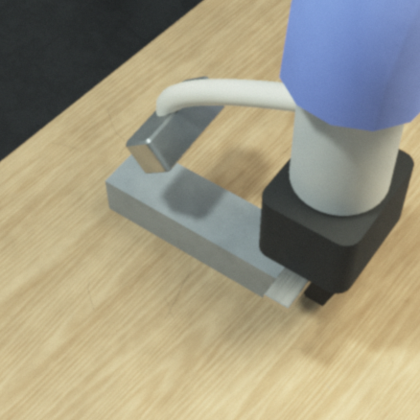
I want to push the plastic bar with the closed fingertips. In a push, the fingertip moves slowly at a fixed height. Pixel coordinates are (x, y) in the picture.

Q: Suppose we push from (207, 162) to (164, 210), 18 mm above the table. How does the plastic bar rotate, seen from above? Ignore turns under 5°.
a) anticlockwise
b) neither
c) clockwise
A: a
